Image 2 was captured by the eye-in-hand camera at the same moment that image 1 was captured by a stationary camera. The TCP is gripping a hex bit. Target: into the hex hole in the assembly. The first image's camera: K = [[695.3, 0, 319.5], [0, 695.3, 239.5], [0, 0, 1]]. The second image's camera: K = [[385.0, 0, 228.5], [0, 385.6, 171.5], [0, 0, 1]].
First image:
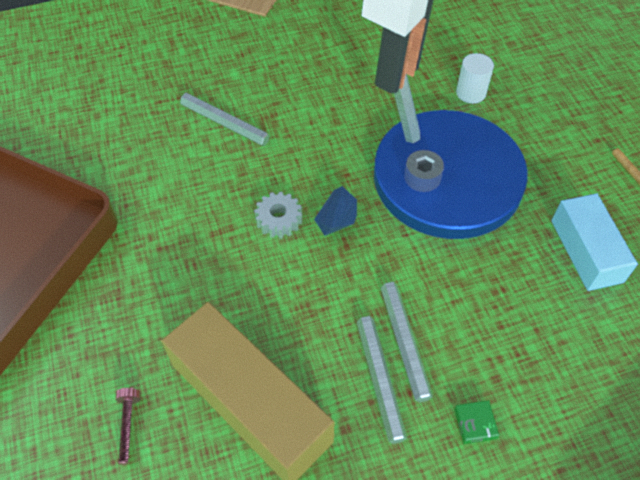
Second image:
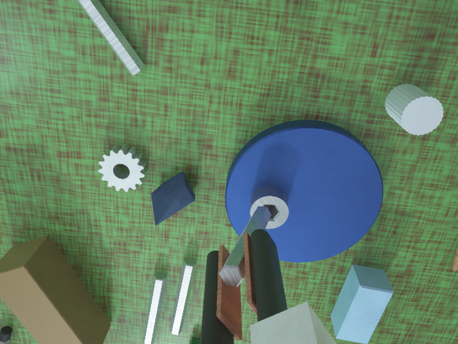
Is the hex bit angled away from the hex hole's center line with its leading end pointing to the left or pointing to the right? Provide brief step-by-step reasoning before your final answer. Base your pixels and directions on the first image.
Leading end at [413, 137]
30 mm back along its center line: [403, 97]
If it were straight, that would be at [419, 99]
The difference has a component of 16.5 px to the left
At about 1.92 px/mm, that's 16.5 / 1.92 = 8.6 mm
Its back end leans asin(8.6 / 30) = 17° that way, so its leading end points to the right
Answer: Right
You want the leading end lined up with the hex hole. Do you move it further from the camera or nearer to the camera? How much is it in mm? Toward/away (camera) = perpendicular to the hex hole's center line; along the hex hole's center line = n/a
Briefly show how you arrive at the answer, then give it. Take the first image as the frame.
The first image: leading end at [413, 137], hex hole at [425, 164]
The second image: leading end at [262, 213], hex hole at [269, 212]
Let g be the gap along the axis, d the offset away from the first image's camera, and s the offset to the right in the first image
s ≈ -9.1 mm
In the first image it looks 13.3 mm out along the axis: 0.64 g + 0.77 d + 0.01 s = 13.3
In the second image it looks 0.1 mm out along the axis: 0.53 g - 0.61 d + 0.58 s = 0.1
Solving: g = 15.4 mm, d = 4.6 mm
Answer: Nearer, 4.6 mm
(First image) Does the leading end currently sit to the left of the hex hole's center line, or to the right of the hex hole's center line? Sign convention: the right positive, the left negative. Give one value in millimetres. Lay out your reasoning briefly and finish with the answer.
Leading end at [413, 137], hex hole at [425, 164]
Gap along the axis ≈ 15.4 mm
Pushed straight in, it lands at [410, 155]
Its miss has a component of 16.0 px to the left
Scale that way ≈ 1.76 px/mm
Offset = 16.0 / 1.76 = 9.1 mm
Answer: -9.1
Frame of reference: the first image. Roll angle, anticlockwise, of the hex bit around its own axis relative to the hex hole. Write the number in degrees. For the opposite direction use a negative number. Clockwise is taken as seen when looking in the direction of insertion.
+2
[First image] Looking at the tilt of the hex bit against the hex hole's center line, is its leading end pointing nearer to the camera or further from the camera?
Nearer
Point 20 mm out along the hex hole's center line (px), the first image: [429, 141]
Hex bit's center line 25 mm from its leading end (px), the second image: [253, 232]
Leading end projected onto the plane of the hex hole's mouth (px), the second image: [261, 198]
